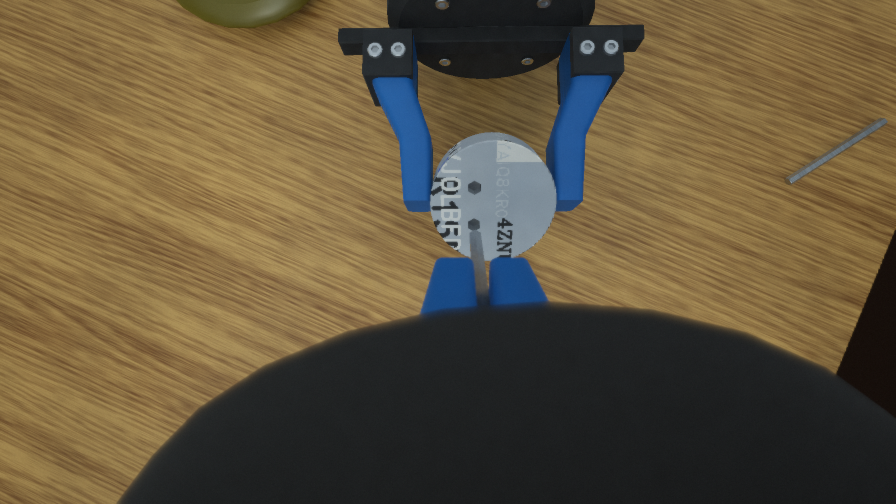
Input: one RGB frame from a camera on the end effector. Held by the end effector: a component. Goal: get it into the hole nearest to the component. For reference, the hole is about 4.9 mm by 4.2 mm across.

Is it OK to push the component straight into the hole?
Yes. It's lined up and straight, so push it straight in.
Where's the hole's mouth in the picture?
x=474, y=224
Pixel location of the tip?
x=475, y=235
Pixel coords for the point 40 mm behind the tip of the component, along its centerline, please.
x=481, y=297
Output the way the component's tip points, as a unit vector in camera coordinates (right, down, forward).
[0.02, -0.41, 0.91]
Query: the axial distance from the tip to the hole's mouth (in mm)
9.7 mm
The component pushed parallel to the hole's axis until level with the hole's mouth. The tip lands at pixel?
x=474, y=224
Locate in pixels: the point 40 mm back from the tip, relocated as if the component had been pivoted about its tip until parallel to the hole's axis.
x=481, y=297
